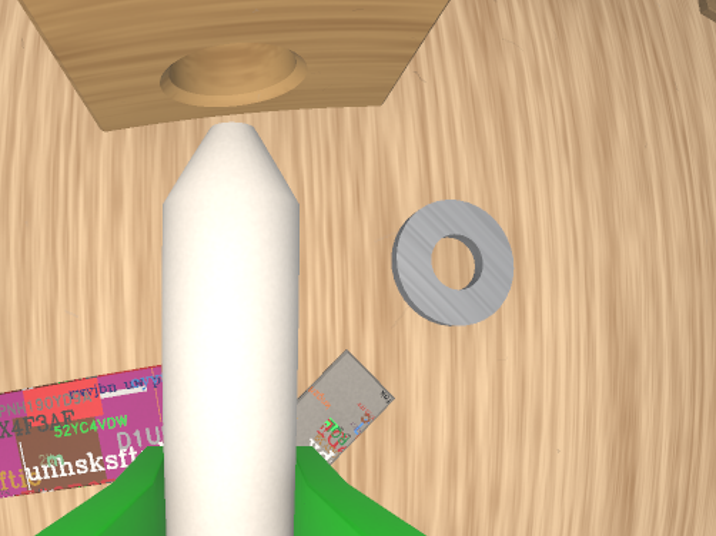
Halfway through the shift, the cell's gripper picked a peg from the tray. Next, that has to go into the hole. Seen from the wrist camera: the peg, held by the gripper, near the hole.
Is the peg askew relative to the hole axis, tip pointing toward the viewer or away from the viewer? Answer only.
toward
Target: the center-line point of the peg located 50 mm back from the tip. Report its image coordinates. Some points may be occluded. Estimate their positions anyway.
[229, 415]
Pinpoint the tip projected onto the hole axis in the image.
[240, 135]
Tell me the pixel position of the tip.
[232, 128]
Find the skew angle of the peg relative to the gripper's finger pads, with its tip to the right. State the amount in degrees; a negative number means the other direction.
0
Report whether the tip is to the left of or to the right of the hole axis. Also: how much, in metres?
left, 0.001 m
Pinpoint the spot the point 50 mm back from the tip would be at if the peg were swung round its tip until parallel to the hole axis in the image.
[265, 416]
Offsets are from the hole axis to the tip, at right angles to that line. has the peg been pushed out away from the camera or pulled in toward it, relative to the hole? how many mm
pulled in toward the camera, 4 mm
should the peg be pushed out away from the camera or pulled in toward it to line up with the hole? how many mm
pushed out away from the camera, 4 mm
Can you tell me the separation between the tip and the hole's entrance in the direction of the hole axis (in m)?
0.012 m
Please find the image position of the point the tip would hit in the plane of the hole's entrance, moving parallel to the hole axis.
[225, 69]
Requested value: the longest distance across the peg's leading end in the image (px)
44 px
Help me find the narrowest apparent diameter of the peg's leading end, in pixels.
13 px
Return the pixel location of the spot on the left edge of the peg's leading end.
[210, 129]
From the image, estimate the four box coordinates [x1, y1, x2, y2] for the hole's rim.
[169, 47, 297, 103]
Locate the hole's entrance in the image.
[233, 78]
